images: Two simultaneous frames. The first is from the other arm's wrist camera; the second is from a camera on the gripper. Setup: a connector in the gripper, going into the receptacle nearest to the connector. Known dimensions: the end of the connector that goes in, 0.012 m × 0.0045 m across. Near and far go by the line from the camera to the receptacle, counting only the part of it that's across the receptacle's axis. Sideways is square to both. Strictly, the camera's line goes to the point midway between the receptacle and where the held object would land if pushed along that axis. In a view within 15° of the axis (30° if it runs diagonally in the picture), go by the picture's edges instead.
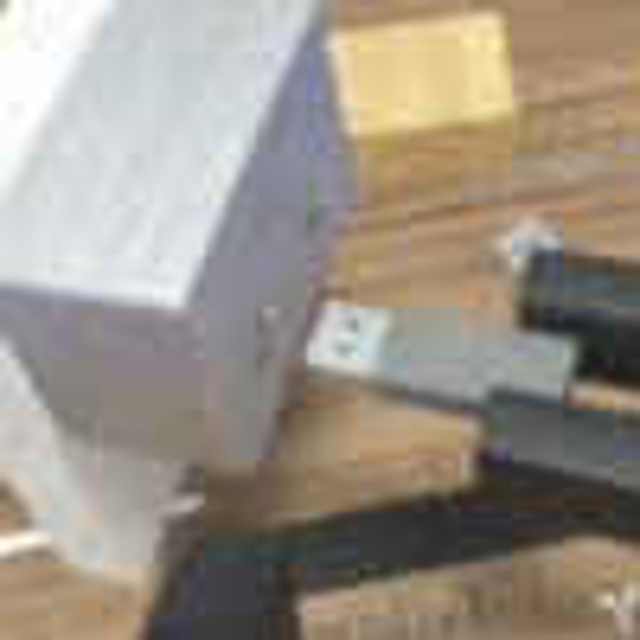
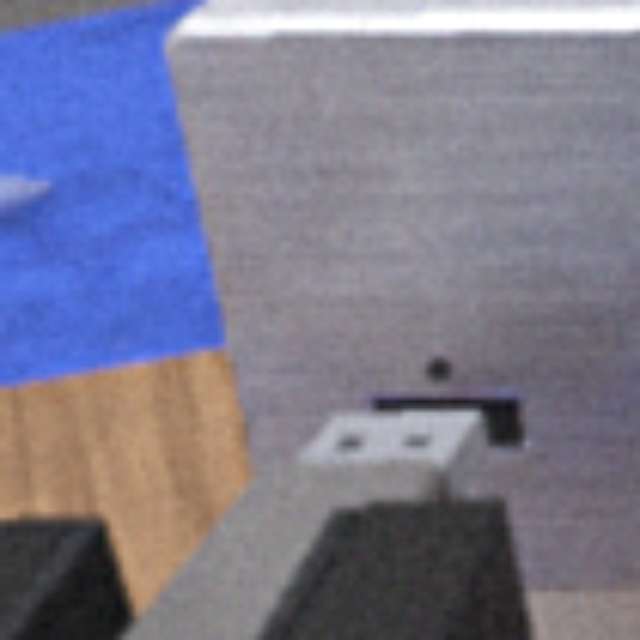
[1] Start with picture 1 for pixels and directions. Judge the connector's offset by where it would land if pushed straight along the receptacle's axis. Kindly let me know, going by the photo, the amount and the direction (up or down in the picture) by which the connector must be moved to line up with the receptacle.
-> Down, 2.1 mm
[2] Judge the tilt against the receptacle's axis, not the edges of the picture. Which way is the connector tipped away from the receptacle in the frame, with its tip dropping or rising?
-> rising
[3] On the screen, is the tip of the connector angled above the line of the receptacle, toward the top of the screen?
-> Yes
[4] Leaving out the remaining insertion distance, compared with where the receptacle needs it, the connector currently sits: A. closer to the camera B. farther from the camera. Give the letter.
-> A
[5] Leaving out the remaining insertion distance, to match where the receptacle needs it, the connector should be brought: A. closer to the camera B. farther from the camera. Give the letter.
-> B
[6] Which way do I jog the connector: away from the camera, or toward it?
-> away
